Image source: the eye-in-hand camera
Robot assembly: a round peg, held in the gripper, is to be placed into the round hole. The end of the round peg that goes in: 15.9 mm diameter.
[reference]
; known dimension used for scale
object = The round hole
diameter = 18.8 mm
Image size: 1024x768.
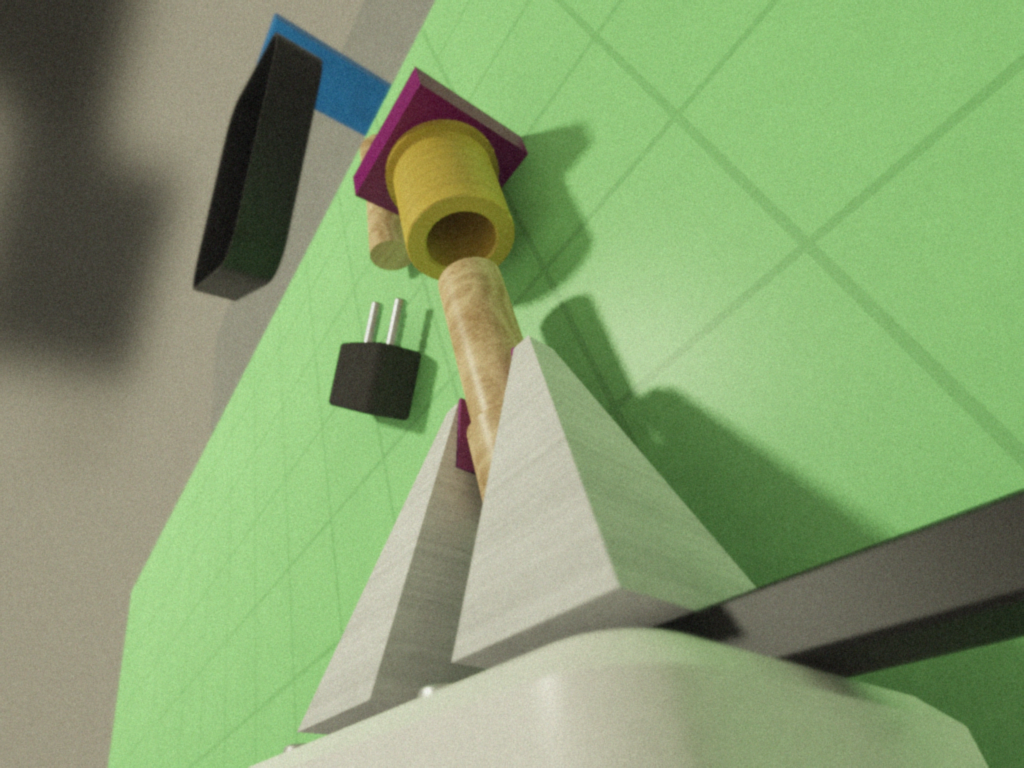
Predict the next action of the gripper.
It's lined up and straight, so slide it straight in.
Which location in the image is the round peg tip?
[470, 282]
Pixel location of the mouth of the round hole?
[462, 242]
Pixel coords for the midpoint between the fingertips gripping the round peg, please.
[496, 379]
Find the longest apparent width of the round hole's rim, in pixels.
71 px
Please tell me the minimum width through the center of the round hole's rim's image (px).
55 px
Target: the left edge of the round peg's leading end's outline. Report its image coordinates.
[439, 290]
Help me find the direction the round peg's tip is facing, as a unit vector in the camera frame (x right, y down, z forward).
[-0.25, -0.81, 0.53]
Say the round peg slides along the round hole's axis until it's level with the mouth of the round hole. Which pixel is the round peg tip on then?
[458, 240]
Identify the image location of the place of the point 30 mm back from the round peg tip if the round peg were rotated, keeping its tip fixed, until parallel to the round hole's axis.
[497, 380]
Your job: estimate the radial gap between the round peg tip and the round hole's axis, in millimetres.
1.3 mm
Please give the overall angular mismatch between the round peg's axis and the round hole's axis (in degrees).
0.5°
